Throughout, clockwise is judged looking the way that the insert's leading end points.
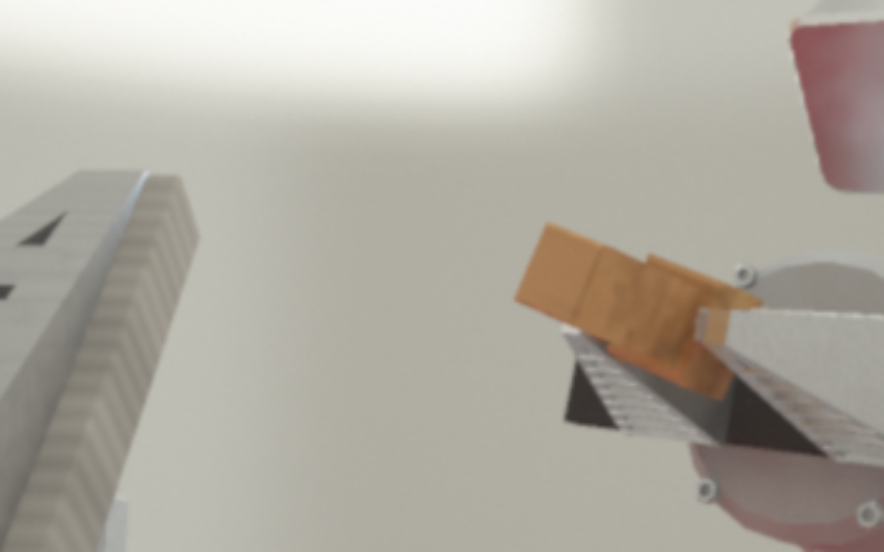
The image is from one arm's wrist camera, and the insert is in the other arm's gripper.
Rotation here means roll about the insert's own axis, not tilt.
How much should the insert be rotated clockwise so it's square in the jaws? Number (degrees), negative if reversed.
15
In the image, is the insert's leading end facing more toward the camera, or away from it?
Toward
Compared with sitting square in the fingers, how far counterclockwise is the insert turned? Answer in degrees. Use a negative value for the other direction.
15
